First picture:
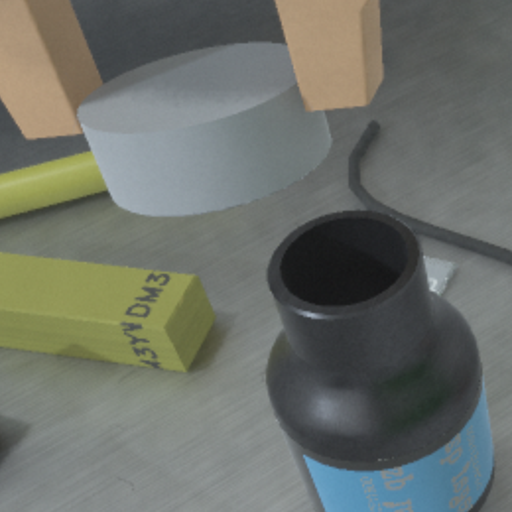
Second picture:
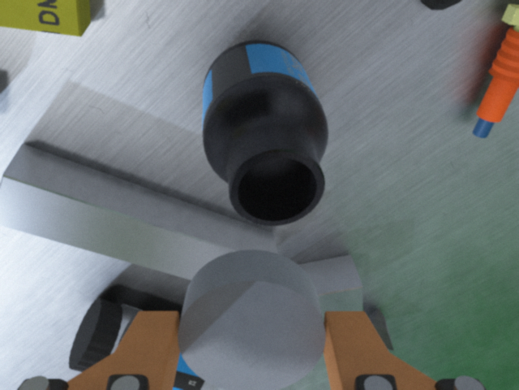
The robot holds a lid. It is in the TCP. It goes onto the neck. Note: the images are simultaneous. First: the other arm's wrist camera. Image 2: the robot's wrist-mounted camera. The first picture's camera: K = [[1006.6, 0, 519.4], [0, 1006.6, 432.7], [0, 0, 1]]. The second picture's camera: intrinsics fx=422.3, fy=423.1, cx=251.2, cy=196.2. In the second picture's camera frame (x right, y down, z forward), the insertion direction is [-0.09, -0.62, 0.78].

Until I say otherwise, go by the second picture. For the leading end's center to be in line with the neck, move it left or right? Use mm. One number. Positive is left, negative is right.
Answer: -11.2

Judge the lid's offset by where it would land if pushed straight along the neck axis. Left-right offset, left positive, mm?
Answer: 11.2 mm
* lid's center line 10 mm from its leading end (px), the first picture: (199, 96)
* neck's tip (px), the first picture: (344, 260)

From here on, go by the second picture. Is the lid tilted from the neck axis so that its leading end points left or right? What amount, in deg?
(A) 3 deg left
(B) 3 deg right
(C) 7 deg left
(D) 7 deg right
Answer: B

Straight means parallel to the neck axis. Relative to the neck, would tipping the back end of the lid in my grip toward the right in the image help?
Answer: Yes
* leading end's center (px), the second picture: (251, 305)

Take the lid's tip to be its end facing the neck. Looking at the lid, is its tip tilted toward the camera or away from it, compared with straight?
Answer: away

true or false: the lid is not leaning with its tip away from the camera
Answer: false

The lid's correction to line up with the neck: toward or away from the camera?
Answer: Toward
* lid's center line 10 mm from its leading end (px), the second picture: (251, 335)
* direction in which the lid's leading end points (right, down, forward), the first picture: [0.13, 0.77, 0.63]
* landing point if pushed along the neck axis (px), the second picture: (242, 223)
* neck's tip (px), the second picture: (277, 191)
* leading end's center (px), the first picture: (222, 164)
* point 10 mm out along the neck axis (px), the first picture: (331, 214)
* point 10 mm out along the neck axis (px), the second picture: (282, 215)
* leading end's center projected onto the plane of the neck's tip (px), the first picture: (275, 307)

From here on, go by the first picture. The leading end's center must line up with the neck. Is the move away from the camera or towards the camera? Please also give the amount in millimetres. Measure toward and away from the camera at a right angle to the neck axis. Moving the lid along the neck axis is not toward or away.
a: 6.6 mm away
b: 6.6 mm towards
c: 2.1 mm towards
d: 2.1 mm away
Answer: a

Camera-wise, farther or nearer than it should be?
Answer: Nearer
